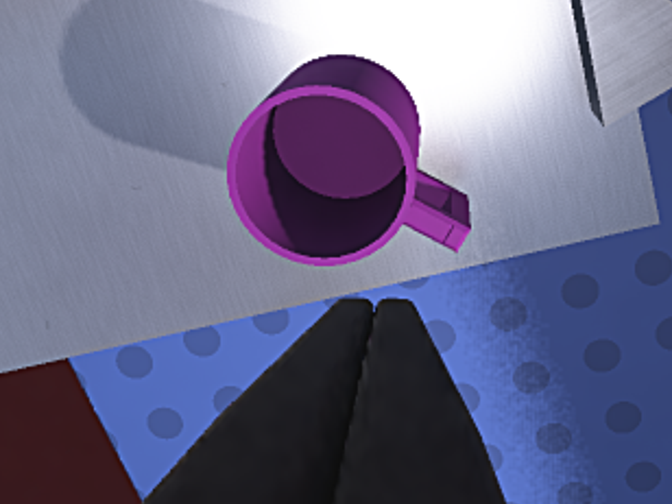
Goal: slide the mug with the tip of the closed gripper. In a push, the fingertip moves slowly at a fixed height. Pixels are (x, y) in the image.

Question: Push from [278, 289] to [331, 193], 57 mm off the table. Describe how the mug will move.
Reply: It slides along with almost no turn.

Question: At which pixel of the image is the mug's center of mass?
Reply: [347, 154]

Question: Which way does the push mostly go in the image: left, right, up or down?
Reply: up
